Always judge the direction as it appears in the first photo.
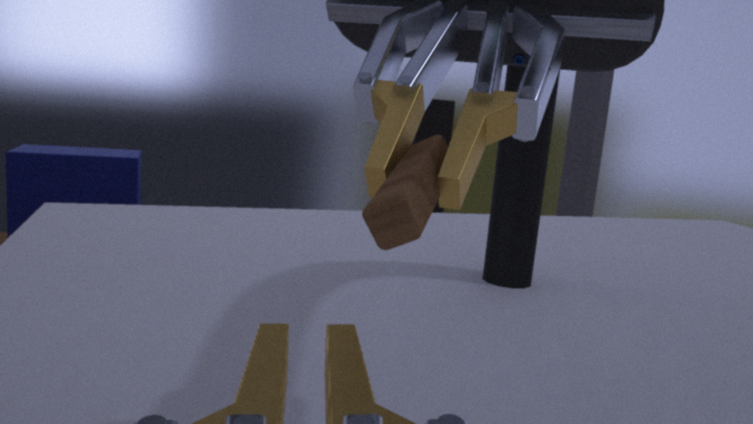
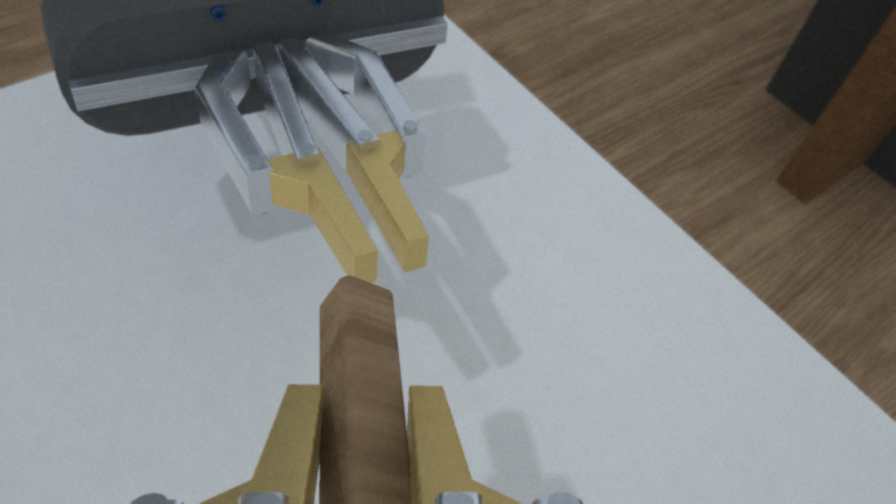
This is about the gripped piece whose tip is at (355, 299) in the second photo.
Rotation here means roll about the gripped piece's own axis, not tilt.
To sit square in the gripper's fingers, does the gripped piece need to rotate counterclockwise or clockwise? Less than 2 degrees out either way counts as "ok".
clockwise
